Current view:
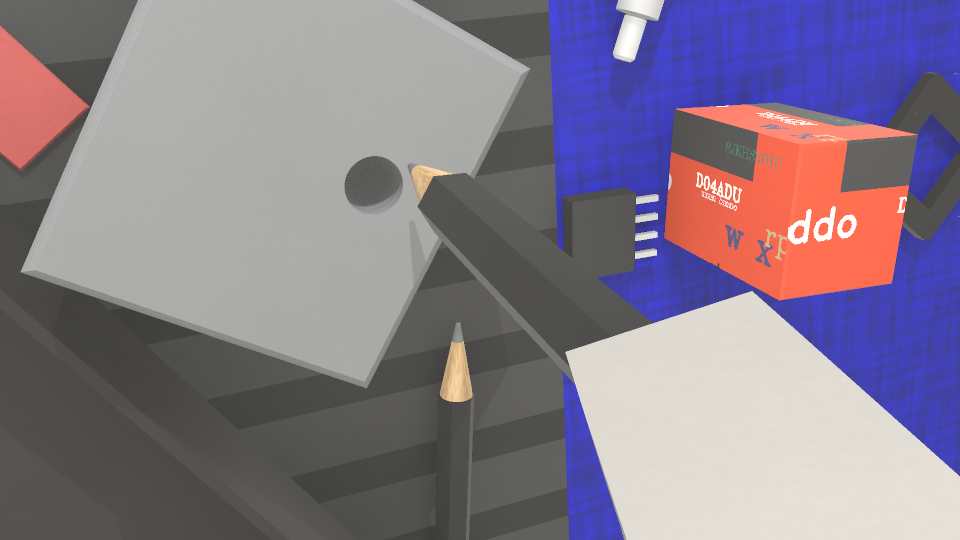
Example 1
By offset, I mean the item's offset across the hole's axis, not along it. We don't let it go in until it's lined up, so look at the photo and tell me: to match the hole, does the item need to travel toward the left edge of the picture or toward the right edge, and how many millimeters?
Toward the left edge, 4.8 mm
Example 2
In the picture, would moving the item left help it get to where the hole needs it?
Yes
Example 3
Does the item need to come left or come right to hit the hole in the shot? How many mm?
Left, 4.8 mm
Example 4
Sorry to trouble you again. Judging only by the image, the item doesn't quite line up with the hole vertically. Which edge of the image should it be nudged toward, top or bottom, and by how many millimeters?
Bottom, 4.6 mm
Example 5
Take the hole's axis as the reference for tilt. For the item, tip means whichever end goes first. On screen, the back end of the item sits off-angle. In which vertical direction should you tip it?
Up
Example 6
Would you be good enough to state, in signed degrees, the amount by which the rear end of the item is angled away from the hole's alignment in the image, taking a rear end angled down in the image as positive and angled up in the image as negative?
+3.4°
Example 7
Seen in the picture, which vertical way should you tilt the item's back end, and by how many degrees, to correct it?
Up, 3.4°
